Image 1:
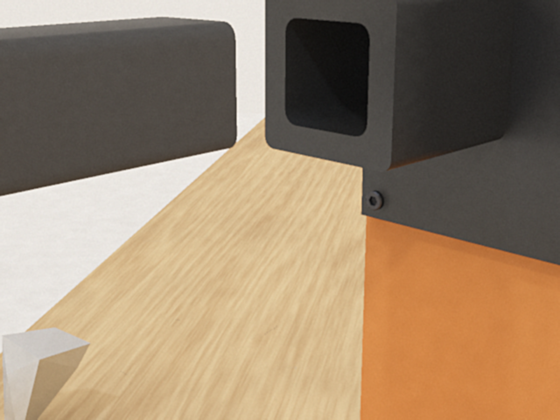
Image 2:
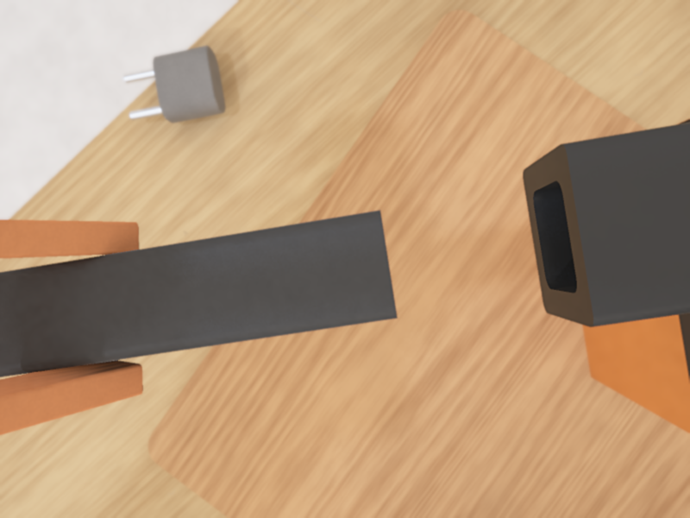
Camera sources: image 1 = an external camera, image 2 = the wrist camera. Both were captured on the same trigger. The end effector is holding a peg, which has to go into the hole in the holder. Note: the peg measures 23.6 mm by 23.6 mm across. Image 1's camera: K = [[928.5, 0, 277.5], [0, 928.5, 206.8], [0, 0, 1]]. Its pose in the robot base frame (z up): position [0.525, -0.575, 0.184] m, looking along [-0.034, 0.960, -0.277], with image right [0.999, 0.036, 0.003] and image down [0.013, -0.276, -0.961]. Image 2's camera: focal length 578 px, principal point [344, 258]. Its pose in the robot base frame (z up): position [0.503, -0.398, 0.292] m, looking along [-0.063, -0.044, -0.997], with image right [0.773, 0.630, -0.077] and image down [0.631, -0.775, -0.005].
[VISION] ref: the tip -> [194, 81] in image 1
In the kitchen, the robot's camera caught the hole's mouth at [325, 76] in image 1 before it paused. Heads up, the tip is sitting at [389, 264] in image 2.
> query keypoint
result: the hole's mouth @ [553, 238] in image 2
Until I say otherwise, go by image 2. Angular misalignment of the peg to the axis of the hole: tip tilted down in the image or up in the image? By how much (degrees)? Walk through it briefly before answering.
Tip at [389, 264]
50 mm back along its center line: [179, 296]
If it were straight, that would be at [179, 296]
The difference has a component of 0.0 px down in the image
At about 4.23 px/mm, that's 0.0 / 4.23 = 0.0 mm
Its tail end leans asin(0.0 / 50) = 0° that way
Answer: 0 degrees

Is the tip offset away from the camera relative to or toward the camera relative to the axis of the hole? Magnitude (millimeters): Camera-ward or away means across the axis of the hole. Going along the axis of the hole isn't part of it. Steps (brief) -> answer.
Image 2: tip at [389, 264], hole at [553, 238]
Image 1: tip at [194, 81], hole at [325, 76]
Let g be the gap along the axis, d the offset away from image 2's camera, and s the offset downward in image 2
s ≈ 0.0 mm
In image 2 it looks 36.0 mm out along the axis: 0.96 g + 0.27 d = 36.0
In image 1 it looks -2.8 mm across the axis (down is positive): 0.98 d + 0.21 s = -2.8
Solving: g = 38.3 mm, d = -2.9 mm
Answer: Toward, 2.9 mm

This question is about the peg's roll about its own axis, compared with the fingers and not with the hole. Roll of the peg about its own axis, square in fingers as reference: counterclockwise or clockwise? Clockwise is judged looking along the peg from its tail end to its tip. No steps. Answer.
Counterclockwise
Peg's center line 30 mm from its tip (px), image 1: [59, 99]
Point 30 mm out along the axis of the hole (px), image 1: [225, 91]
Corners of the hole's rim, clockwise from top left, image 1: [285, 16], [370, 23], [367, 138], [284, 123]
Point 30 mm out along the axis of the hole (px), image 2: [423, 258]
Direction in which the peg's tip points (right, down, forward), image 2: [0.99, -0.16, -0.07]
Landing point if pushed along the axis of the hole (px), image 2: [556, 238]
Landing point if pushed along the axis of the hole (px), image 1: [325, 63]

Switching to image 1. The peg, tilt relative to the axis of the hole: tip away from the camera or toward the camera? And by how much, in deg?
0 degrees

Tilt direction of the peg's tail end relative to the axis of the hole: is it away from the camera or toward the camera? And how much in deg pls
0 degrees
